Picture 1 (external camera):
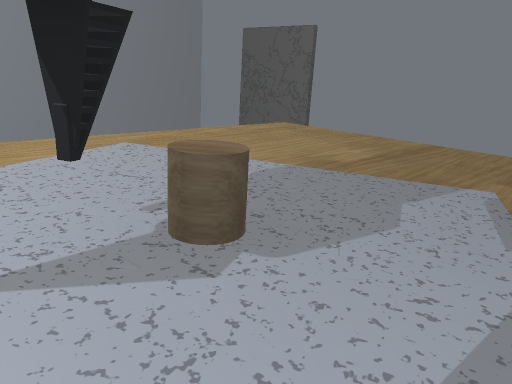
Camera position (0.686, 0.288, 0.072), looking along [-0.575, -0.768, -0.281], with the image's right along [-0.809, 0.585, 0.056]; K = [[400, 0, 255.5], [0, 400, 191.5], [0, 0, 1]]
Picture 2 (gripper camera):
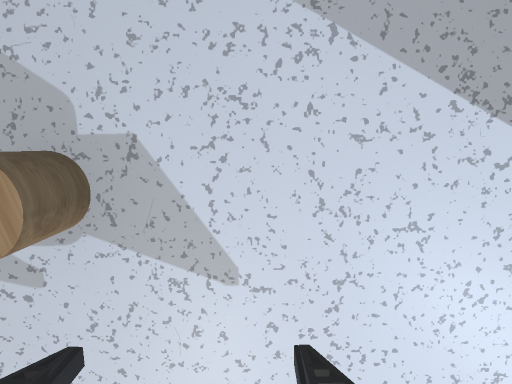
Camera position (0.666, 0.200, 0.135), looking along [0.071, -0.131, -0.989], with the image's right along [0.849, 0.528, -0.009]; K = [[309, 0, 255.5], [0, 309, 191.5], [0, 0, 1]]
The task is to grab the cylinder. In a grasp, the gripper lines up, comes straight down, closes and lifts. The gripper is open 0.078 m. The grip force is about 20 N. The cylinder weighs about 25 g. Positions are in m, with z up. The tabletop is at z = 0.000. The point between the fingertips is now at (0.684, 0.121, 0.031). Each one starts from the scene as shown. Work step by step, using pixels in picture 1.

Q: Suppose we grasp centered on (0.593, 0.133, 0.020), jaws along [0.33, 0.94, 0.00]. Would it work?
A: Open fingertips: (203, 168) and (236, 216)
Their height above the table: 0.020 m
Way in: clear.
The fingers overlap it by 0.020 m from their tips.
Width at the pads: 0.035 m
Once gripped, the pads press on it about 5° from head-on.
Weight: about 25 g
Center of mass: (207, 189), 0.004 m horizontally from the middle of where it's gripped
The pads can hold that.
Answer: Yes

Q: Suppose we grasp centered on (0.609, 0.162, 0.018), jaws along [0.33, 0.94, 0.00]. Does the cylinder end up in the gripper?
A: Open fingertips: (203, 188) and (245, 260)
Their height above the table: 0.018 m
Way in: a finger hits the cylinder at (211, 143).
Answer: No

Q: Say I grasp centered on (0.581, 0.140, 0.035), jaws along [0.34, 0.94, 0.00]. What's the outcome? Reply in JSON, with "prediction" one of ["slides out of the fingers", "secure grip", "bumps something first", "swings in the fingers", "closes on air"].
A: Open fingertips: (228, 143) and (274, 179)
Their height above the table: 0.035 m
Way in: clear.
The fingers overlap it by 0.005 m from their tips.
They meet a corner or a slope.
That's too steep for friction to hold.
Answer: {"prediction": "slides out of the fingers"}

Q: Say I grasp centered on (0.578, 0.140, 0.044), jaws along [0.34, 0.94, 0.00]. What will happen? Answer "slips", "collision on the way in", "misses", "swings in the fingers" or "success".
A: Open fingertips: (235, 126) and (284, 155)
Their height above the table: 0.044 m
Way in: clear.
Between the pads: nothing. They close 0.004 m short of it.
Answer: misses

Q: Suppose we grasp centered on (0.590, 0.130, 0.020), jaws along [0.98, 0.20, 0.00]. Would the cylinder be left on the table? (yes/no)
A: Open fingertips: (149, 200) and (272, 173)
Their height above the table: 0.020 m
Way in: clear.
The fingers overlap it by 0.020 m from their tips.
Width at the pads: 0.036 m
Once gripped, the pads press on it head-on.
Weight: about 25 g
Center of mass: (207, 189), 0.001 m horizontally from the middle of where it's gripped
The pads can hold that.
Answer: no

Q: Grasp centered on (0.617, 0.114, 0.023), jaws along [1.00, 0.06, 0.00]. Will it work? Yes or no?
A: Open fingertips: (63, 187) and (220, 168)
Their height above the table: 0.023 m
Way in: clear.
The fingers overlap it by 0.017 m from their tips.
They only catch its edge, so the first finger pushes it aside.
Answer: No
